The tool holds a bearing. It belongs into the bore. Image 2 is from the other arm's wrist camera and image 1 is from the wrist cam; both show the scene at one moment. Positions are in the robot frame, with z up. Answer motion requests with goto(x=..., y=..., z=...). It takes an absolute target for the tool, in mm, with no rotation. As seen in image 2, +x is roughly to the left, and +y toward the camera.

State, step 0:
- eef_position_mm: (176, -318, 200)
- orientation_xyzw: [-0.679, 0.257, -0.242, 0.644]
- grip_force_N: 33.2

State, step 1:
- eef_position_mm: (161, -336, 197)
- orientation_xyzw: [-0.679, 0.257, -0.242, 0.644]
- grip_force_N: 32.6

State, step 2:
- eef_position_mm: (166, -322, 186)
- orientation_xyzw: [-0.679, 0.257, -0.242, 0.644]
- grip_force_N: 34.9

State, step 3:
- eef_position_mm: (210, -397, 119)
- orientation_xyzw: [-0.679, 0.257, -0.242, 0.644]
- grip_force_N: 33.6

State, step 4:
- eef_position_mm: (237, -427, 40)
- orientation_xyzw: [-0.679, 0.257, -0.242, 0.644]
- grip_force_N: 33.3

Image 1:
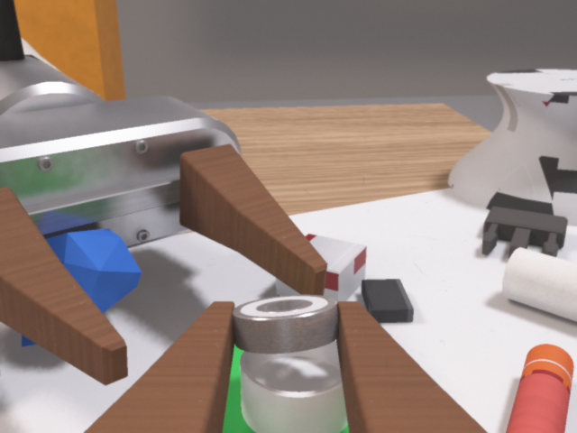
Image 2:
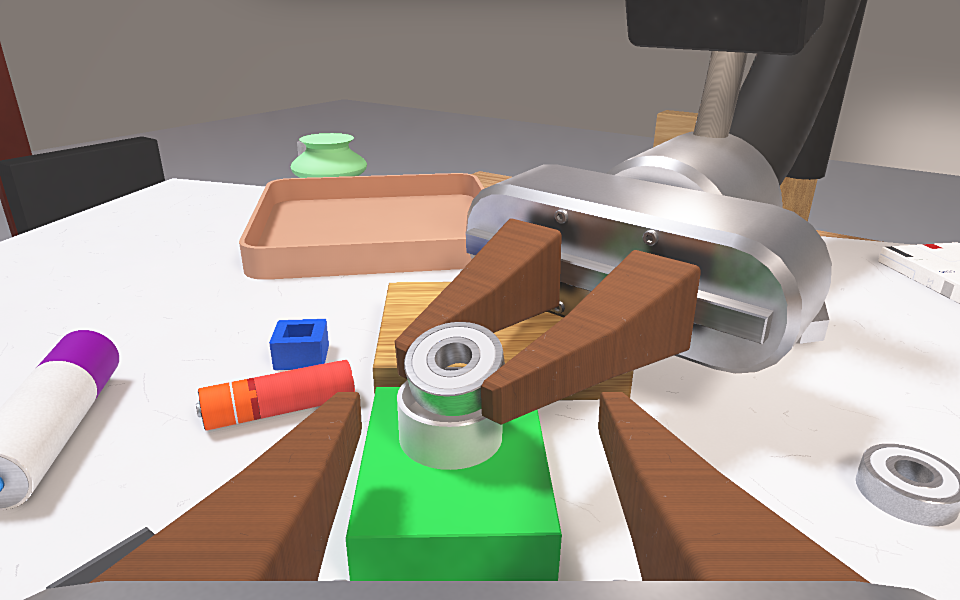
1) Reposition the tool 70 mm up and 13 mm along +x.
goto(x=250, y=-427, z=110)
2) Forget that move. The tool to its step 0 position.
goto(x=176, y=-318, z=200)
